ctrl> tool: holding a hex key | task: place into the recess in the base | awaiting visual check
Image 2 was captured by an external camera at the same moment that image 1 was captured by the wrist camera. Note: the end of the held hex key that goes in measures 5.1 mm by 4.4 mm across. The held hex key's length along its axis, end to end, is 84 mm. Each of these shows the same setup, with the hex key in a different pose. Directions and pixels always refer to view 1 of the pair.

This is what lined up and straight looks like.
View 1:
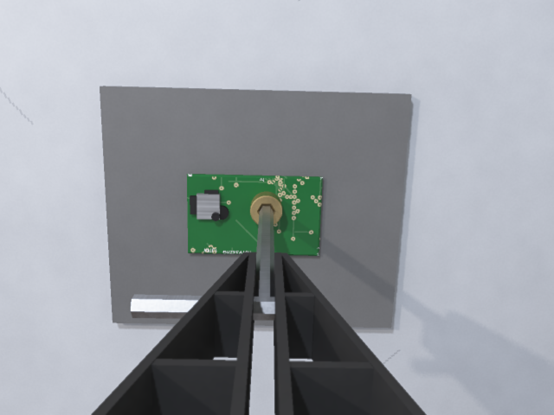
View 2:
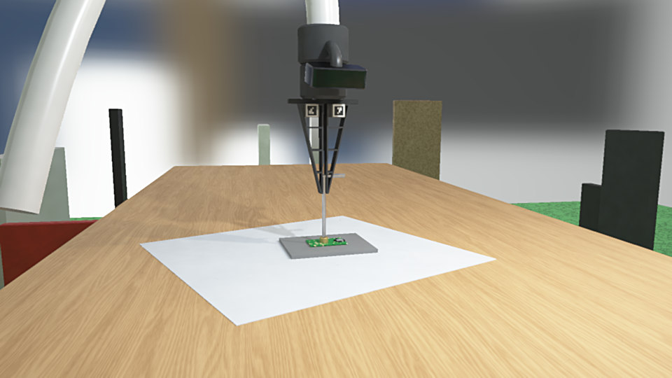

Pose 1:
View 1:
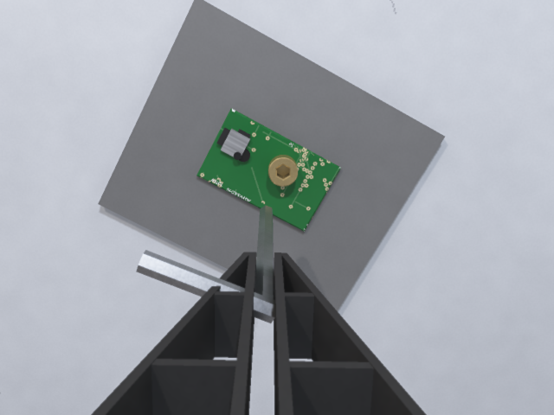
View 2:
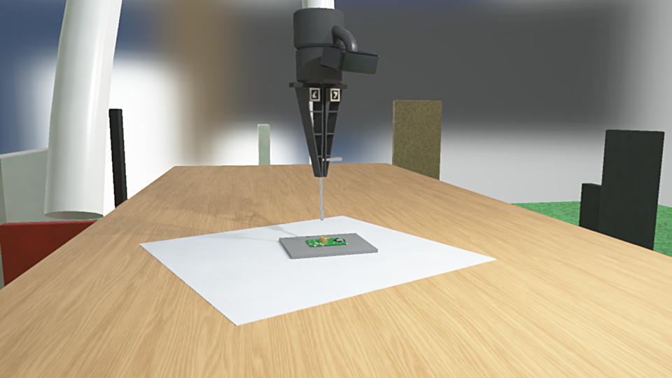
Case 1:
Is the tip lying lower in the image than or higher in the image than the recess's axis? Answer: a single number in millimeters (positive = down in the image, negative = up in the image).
10.7
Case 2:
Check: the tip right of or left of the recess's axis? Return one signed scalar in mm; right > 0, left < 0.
-6.3
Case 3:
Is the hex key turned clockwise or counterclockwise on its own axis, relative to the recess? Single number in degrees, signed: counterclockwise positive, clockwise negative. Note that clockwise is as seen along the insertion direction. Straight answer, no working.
5
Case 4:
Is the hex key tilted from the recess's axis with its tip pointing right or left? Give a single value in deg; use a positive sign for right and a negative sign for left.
-1
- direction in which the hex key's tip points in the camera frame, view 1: [-0.01, -0.25, 0.97]
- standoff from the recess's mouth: 20.5 mm

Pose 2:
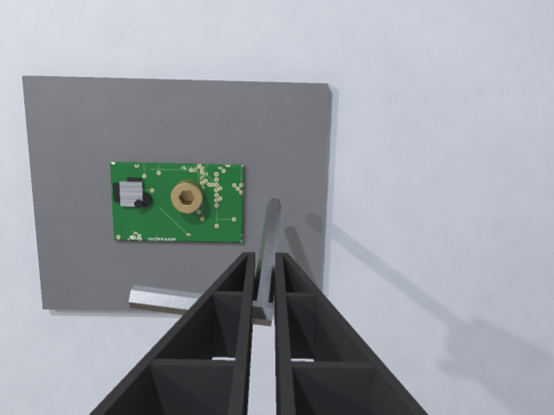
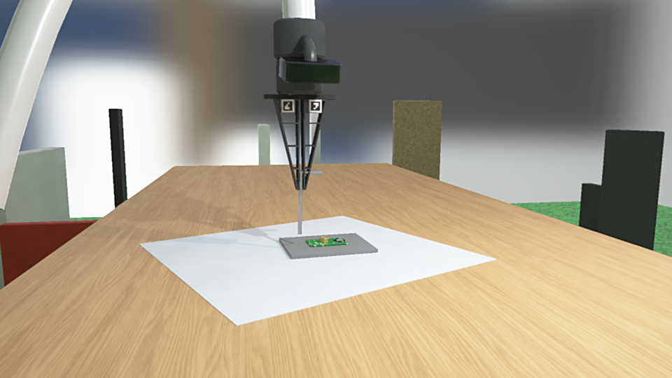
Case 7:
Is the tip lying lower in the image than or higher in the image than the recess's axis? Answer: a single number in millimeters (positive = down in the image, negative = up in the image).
0.7
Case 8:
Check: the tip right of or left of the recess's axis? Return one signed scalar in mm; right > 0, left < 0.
32.8
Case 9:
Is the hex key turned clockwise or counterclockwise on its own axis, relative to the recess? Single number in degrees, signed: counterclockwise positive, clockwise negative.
-6
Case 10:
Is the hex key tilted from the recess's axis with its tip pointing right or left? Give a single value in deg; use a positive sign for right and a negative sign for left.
3
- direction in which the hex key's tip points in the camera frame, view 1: [0.03, -0.30, 0.95]
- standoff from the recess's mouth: 5.9 mm

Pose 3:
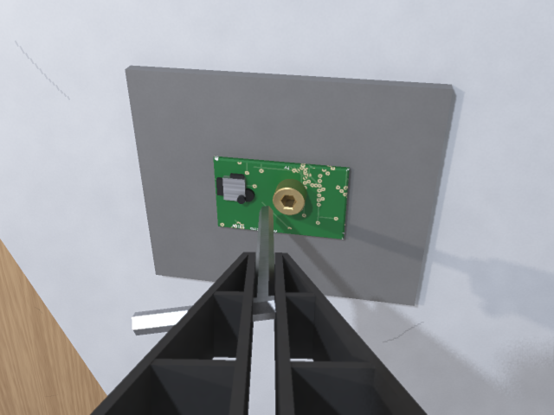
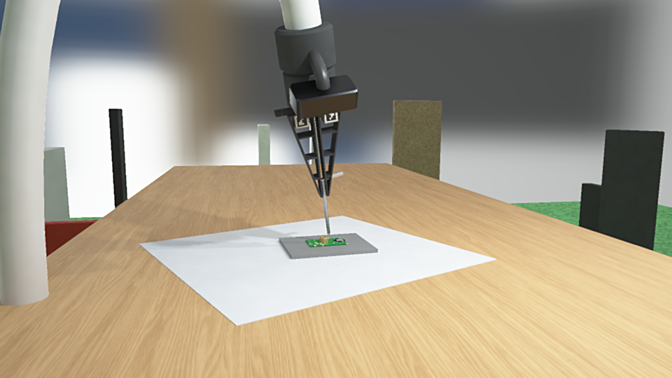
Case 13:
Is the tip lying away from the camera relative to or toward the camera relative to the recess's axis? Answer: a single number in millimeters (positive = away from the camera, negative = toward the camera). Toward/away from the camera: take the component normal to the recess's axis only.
4.7
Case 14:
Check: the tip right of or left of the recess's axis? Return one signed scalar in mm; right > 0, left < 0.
-6.5
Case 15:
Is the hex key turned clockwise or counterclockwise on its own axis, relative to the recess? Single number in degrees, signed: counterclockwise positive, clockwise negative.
9
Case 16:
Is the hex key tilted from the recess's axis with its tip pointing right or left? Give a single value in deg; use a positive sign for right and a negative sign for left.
-5
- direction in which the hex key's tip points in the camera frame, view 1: [-0.01, -0.25, 0.97]
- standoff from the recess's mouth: 3.6 mm

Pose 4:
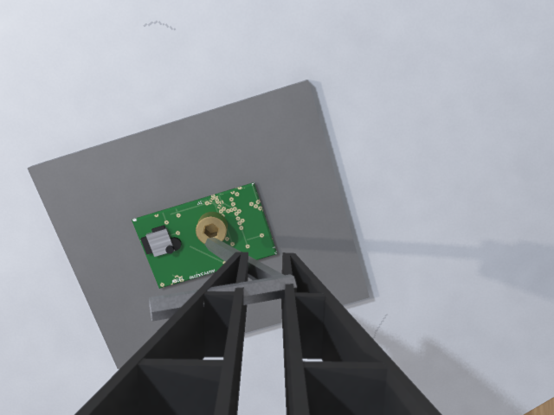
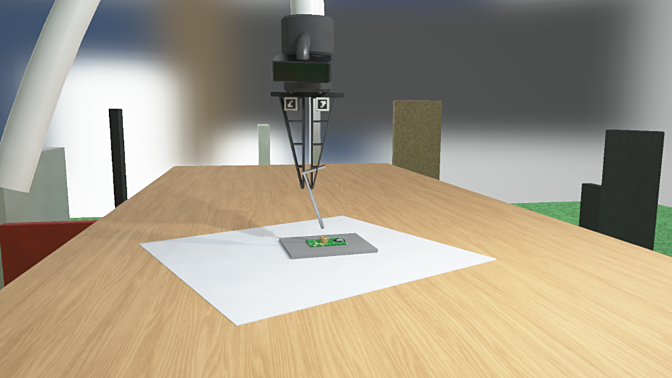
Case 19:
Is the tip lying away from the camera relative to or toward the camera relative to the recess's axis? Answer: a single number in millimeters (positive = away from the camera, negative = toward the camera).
0.2
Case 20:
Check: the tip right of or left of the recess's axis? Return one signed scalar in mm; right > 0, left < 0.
1.3
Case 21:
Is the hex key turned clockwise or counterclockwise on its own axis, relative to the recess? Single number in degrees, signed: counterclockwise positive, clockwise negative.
-13
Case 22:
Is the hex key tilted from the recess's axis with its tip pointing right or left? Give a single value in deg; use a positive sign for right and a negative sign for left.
-12
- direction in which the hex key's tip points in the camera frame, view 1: [-0.31, -0.05, 0.95]
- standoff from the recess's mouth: 11.8 mm
